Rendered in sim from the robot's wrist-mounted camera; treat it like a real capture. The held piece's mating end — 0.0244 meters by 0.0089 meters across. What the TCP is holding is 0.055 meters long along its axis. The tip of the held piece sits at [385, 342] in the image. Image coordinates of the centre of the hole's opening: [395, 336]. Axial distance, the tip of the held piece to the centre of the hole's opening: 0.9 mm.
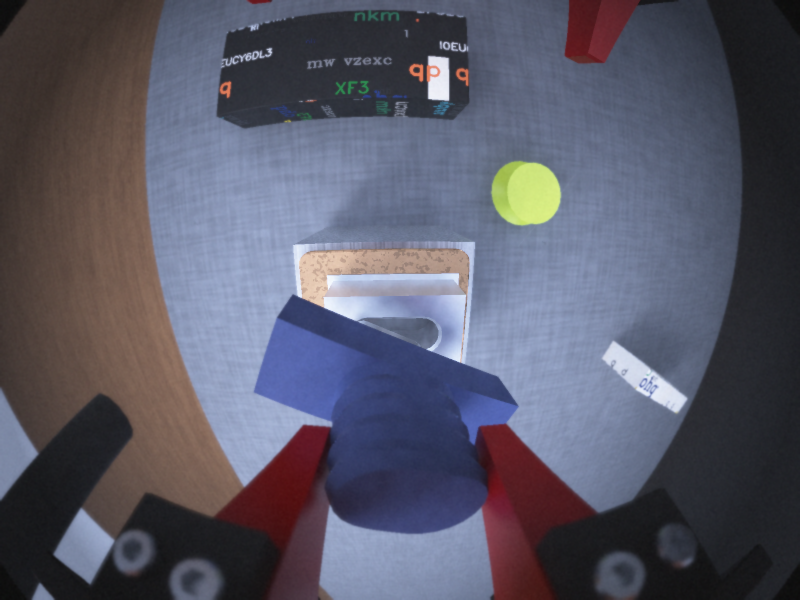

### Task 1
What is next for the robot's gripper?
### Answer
Swing the held piece's back end 4 deg to the left, pivoting on its leading end. Roll it 27 deg anticlockwise, as seen from its back end. Shift the held piece 3.2 mm to the right and 1.5 mm nearer to the camera. Then push it straight in.
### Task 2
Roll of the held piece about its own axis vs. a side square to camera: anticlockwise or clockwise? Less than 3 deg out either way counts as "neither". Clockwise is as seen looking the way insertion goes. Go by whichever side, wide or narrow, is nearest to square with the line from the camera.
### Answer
clockwise
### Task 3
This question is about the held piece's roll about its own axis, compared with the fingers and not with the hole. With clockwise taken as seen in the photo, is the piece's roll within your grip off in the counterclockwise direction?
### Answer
No
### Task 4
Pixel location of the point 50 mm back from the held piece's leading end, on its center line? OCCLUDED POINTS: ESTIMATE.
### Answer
[408, 483]
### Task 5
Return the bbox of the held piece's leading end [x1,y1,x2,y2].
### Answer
[348, 321, 420, 362]
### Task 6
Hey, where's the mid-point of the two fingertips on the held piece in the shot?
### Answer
[405, 444]
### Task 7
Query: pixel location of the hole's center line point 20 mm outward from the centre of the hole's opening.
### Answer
[398, 373]
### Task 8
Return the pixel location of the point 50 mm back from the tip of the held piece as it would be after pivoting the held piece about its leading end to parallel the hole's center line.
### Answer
[388, 483]
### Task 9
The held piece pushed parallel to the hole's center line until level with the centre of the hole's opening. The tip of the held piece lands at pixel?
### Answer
[385, 341]
